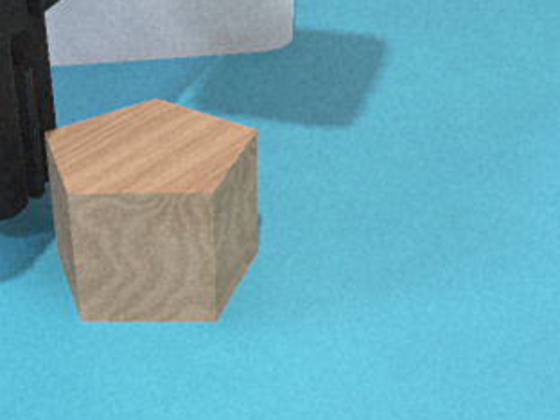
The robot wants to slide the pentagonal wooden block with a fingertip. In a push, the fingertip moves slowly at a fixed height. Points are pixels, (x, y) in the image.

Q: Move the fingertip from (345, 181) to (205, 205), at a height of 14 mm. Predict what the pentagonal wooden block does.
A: It slides along with almost no turn.
